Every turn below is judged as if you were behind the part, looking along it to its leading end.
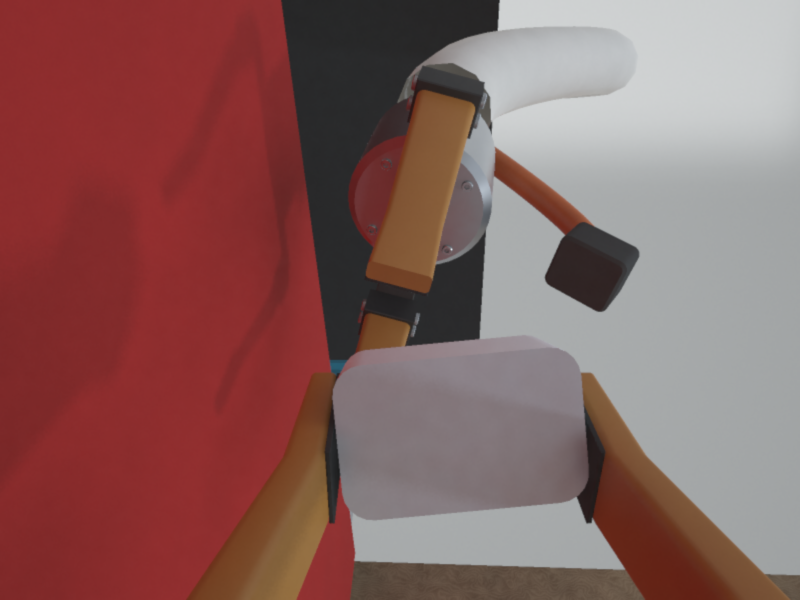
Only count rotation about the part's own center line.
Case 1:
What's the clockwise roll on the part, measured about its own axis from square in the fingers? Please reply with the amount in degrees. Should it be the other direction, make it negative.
-5
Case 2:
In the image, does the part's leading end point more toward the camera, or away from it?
away
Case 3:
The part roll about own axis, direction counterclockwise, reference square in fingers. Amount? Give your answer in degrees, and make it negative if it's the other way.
5
